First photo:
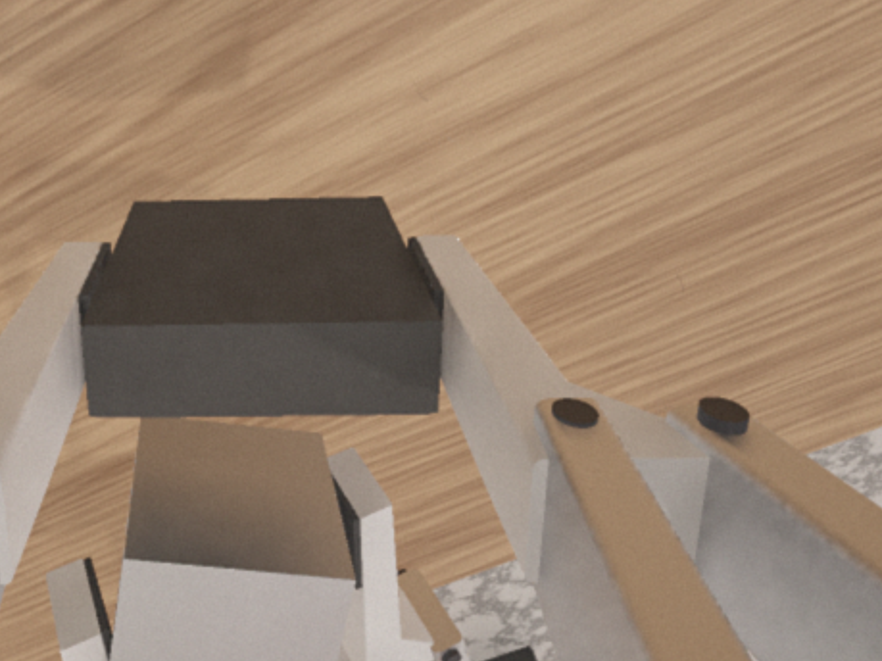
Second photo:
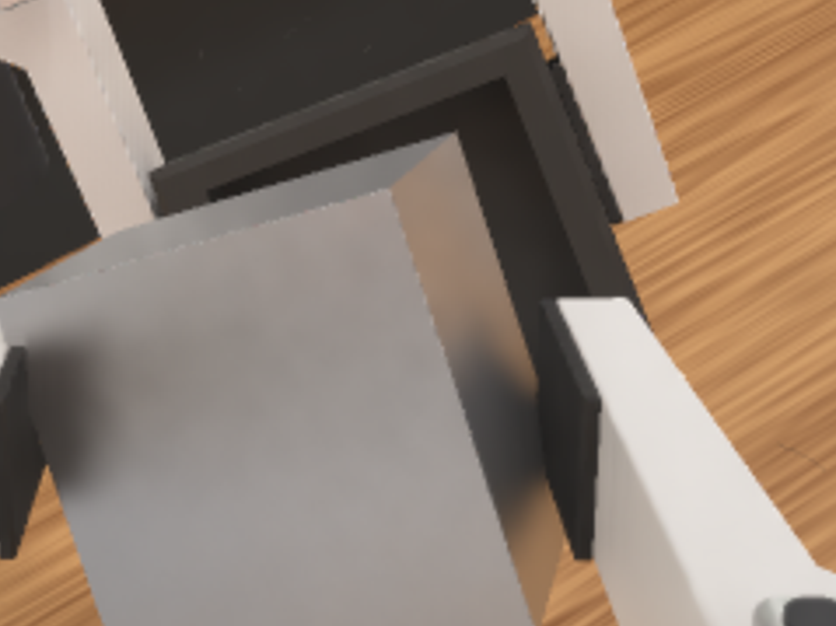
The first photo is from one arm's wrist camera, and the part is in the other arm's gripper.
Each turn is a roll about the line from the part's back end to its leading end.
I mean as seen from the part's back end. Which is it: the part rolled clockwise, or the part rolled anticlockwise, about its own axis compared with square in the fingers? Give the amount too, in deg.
Anticlockwise, 19°
